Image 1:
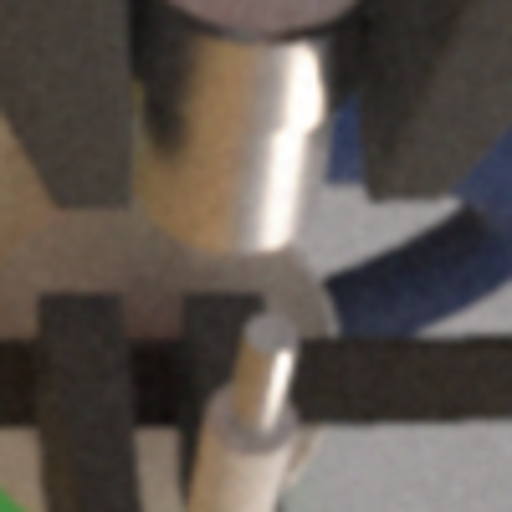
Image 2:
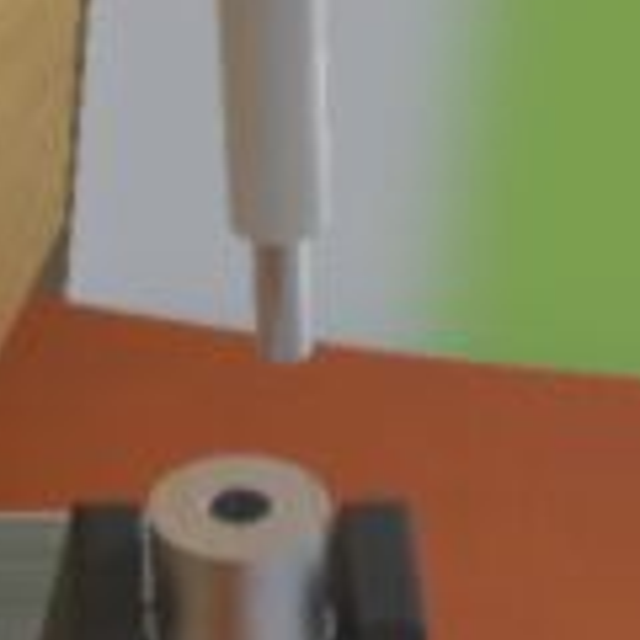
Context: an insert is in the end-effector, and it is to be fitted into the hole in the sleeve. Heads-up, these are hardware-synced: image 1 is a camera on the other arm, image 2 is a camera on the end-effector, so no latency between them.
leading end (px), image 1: (272, 334)
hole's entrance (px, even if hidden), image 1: (228, 183)
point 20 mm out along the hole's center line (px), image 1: (210, 333)
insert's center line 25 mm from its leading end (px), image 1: (235, 488)
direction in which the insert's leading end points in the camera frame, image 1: [0.09, -0.72, -0.69]
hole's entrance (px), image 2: (239, 505)
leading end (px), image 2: (284, 349)
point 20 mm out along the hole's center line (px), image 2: (237, 310)
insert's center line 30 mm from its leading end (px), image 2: (270, 30)
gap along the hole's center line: 0.0120 m
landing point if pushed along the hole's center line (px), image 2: (283, 460)
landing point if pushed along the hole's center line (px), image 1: (287, 241)
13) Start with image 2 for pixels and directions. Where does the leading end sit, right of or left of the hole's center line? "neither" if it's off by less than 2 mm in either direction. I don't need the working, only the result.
right
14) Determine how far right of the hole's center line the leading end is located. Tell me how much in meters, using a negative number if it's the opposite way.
+0.0038
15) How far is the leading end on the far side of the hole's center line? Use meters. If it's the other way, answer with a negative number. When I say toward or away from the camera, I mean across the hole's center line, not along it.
+0.0067
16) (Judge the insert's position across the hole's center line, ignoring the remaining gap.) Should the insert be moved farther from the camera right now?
No
